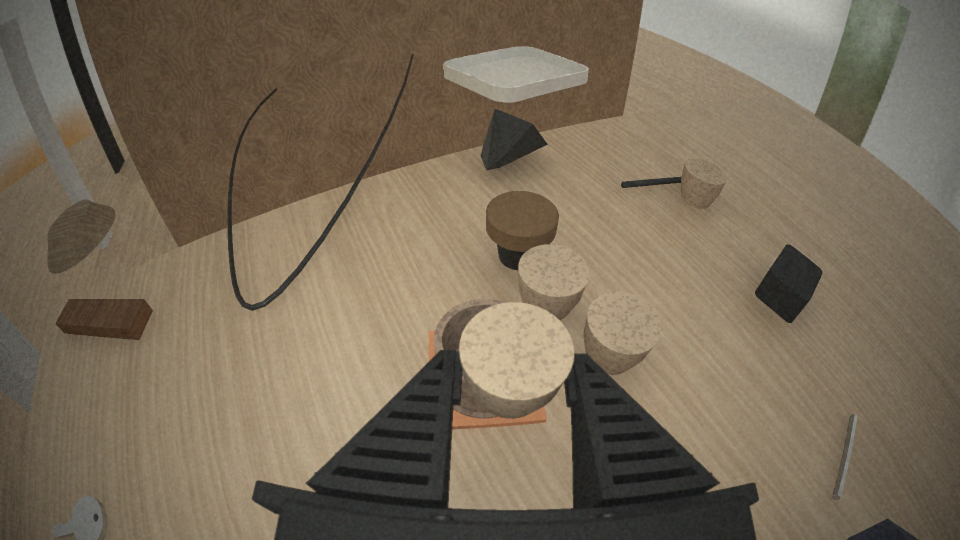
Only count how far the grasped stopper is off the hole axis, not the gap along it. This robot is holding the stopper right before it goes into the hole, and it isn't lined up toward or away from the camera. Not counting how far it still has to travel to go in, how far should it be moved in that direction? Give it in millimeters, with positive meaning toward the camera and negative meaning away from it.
-21.0 mm
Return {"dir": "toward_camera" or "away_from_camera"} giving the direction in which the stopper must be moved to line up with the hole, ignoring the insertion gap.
{"dir": "away_from_camera"}
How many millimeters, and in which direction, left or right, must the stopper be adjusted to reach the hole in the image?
10.1 mm, left
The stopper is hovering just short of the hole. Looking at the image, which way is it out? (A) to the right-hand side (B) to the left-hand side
A
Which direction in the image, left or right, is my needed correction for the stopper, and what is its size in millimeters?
Left, 10.1 mm
